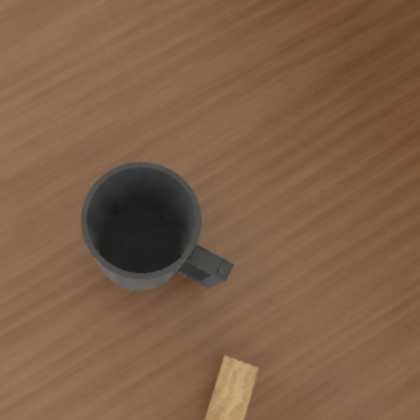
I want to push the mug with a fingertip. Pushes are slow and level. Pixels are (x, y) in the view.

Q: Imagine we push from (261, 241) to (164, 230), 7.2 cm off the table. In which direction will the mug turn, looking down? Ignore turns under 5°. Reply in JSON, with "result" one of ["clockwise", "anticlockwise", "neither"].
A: {"result": "neither"}
